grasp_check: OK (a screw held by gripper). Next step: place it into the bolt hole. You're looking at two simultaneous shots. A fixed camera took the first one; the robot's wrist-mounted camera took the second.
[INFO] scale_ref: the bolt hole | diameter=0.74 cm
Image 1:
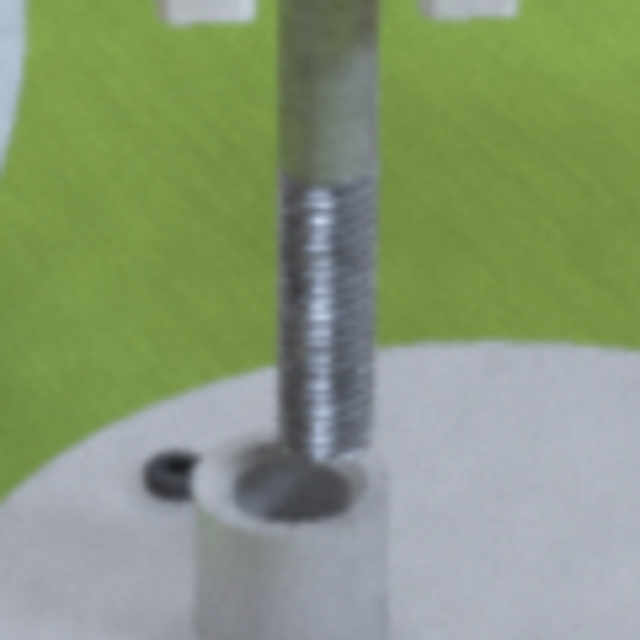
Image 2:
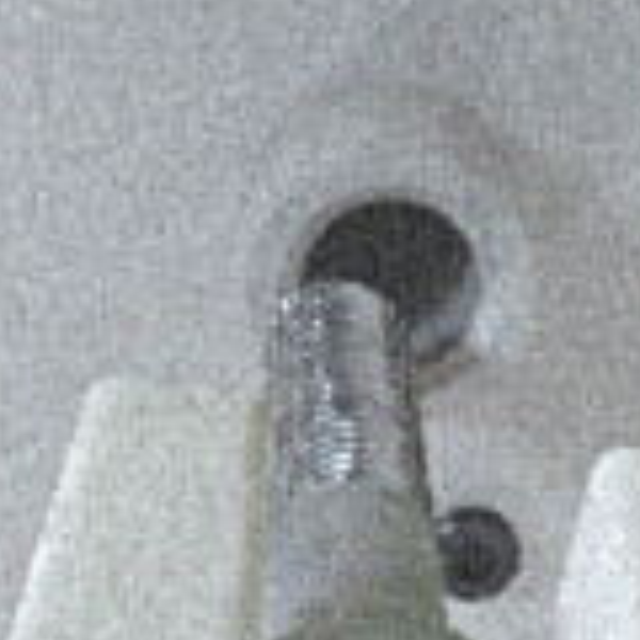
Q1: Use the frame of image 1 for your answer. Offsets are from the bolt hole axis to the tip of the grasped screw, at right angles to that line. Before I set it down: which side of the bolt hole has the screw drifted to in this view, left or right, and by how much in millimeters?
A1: Right, 2 millimeters
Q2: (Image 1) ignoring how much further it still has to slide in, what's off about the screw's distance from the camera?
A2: it's too far
